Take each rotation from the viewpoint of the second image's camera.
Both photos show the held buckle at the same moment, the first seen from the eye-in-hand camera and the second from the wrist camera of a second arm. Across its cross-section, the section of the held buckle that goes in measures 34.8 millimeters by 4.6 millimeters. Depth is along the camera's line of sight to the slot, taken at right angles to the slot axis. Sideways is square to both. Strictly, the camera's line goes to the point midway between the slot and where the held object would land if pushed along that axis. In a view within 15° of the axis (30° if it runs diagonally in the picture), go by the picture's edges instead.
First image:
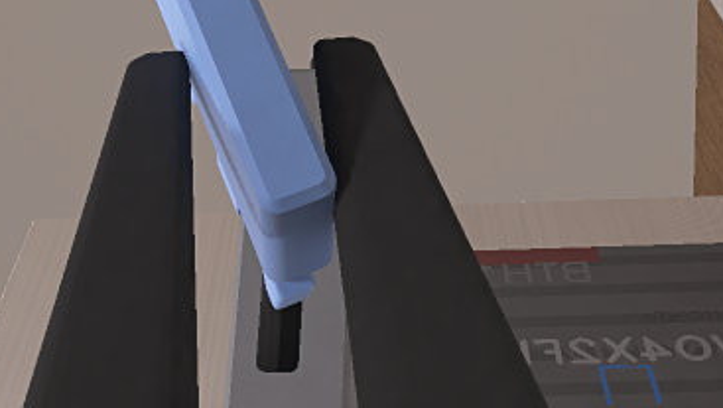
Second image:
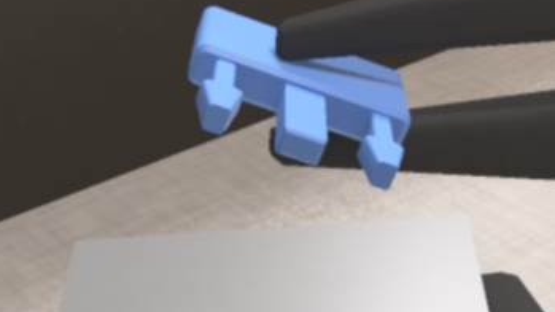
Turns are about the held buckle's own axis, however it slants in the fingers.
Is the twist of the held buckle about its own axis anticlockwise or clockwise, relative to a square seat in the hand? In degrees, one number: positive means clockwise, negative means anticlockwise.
17
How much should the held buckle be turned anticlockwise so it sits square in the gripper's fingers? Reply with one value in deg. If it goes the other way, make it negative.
17
